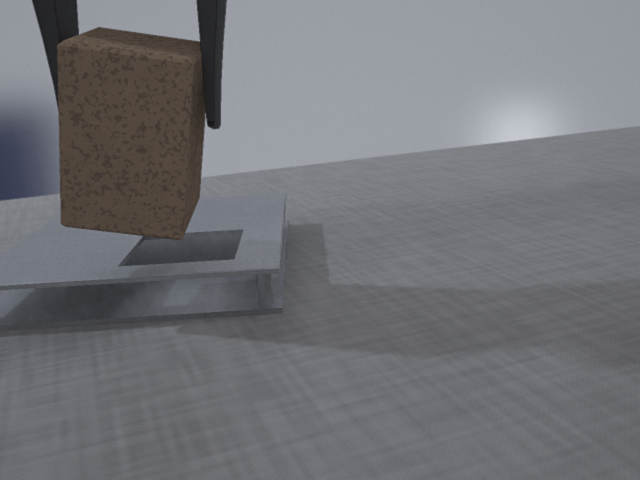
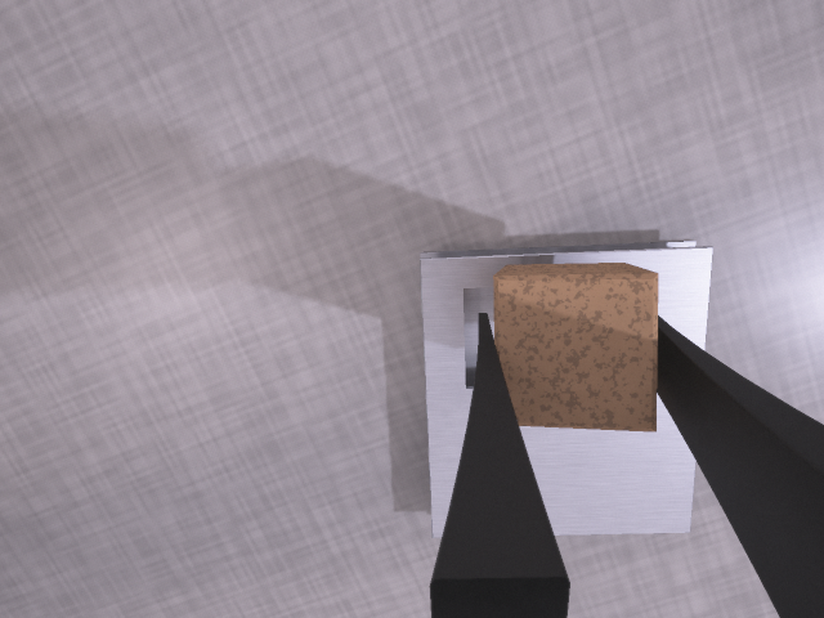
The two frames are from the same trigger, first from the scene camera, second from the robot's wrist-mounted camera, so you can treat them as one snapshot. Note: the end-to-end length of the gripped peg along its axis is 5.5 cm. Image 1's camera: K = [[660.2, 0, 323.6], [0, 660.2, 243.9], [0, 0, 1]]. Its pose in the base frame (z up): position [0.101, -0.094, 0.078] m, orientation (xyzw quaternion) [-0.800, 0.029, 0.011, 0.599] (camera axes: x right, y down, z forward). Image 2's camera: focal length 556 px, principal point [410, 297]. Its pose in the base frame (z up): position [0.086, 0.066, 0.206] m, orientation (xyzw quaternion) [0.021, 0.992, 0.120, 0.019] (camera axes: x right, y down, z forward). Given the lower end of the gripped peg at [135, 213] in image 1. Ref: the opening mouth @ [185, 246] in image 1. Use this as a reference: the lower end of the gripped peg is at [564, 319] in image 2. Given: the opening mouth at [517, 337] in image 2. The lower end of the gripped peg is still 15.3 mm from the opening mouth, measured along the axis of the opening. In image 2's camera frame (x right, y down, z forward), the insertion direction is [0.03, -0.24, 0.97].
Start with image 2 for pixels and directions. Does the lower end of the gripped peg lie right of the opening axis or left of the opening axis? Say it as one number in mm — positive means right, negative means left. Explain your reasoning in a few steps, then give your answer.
Leading end at [564, 319], opening at [517, 337]
Gap along the axis ≈ 15.3 mm
Pushed straight in, it lands at [553, 307]
Its miss has a component of 34.6 px right
Scale that way ≈ 2.85 px/mm
Offset = 34.6 / 2.85 = 12.1 mm
So: 12.1
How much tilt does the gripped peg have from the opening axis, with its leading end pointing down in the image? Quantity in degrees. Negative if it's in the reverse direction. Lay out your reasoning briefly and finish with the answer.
Leading end at [564, 319]
50 mm back along its center line: [572, 349]
If it were straight, that would be at [613, 377]
The difference has a component of 25.5 px up in the image
At about 3.99 px/mm, that's 25.5 / 3.99 = 6.4 mm
Its rear end leans asin(6.4 / 50) = 7° that way, so its leading end points down in the image
So: 7
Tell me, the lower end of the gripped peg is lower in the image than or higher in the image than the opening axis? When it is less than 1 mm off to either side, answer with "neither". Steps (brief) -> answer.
Leading end at [564, 319], opening at [517, 337]
Gap along the axis ≈ 15.3 mm
Pushed straight in, it lands at [553, 307]
Its miss has a component of 31.0 px up in the image
Scale that way ≈ 2.72 px/mm
Offset = 31.0 / 2.72 = 11.4 mm
So: Higher
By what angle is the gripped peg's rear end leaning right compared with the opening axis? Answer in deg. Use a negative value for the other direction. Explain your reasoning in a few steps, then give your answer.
Leading end at [564, 319]
50 mm back along its center line: [572, 349]
If it were straight, that would be at [613, 377]
The difference has a component of 41.5 px left
At about 4.26 px/mm, that's 41.5 / 4.26 = 9.7 mm
Its rear end leans asin(9.7 / 50) = 11° that way, so its leading end points right
So: -11
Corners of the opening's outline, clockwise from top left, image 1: [143, 235], [243, 229], [234, 259], [117, 266]
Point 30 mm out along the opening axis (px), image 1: [175, 161]
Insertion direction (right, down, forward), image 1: [0.05, 0.96, 0.28]
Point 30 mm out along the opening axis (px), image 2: [532, 368]
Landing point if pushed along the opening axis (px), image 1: [142, 257]
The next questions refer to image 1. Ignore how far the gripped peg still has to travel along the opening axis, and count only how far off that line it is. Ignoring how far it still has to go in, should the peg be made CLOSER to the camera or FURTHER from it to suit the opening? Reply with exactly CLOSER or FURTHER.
FURTHER
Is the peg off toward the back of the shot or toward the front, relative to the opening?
Toward the front
